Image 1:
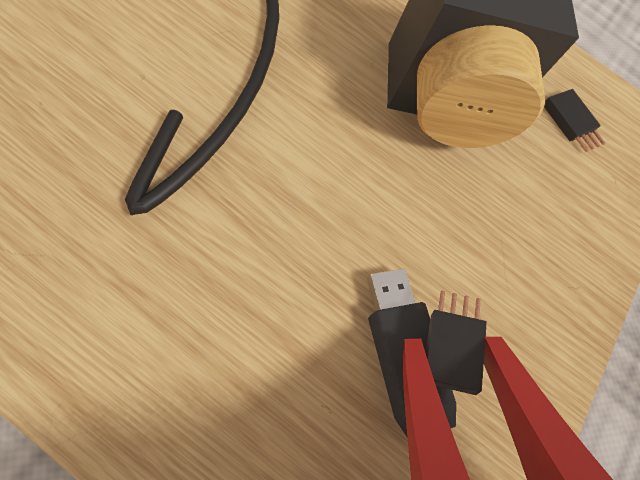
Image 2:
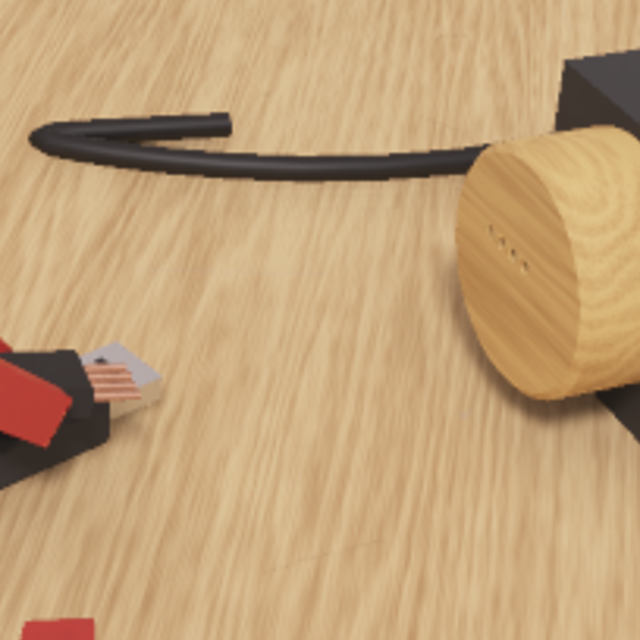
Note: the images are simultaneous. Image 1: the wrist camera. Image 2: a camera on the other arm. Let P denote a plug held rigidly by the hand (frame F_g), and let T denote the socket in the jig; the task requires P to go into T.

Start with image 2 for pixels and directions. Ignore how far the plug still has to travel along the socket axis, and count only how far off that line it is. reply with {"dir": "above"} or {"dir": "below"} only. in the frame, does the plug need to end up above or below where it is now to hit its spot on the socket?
{"dir": "above"}
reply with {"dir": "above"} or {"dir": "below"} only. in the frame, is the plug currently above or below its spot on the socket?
{"dir": "below"}
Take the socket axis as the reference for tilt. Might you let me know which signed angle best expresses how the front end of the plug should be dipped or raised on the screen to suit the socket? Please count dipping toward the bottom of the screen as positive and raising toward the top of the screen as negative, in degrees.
-9°
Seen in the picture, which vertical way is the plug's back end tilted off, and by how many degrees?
Up, 9°
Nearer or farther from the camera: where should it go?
nearer
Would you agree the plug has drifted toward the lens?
No
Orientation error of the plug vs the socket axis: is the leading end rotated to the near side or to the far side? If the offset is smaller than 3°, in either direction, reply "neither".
near side
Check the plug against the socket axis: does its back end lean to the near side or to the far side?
far side
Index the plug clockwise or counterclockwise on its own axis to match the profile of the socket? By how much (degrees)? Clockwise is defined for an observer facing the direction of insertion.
clockwise, 13°
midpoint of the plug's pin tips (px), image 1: (460, 295)
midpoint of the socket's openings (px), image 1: (475, 108)
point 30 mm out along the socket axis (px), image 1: (480, 189)
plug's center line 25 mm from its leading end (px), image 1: (452, 378)
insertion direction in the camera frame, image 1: [0.08, -0.91, 0.41]
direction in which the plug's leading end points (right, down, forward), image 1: [0.23, -0.85, 0.48]
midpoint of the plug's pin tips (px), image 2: (133, 381)
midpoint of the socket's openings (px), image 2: (507, 249)
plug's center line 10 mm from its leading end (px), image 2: (65, 383)
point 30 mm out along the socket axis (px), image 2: (327, 281)
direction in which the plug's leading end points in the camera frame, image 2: [0.98, -0.02, 0.19]
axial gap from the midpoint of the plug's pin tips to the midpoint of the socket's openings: 59.6 mm
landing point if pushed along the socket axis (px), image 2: (493, 312)
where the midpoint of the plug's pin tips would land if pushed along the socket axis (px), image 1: (453, 130)
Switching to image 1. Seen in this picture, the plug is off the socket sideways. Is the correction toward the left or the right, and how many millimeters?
Toward the right, 7.3 mm
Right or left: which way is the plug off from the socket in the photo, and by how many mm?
Left, 7.3 mm
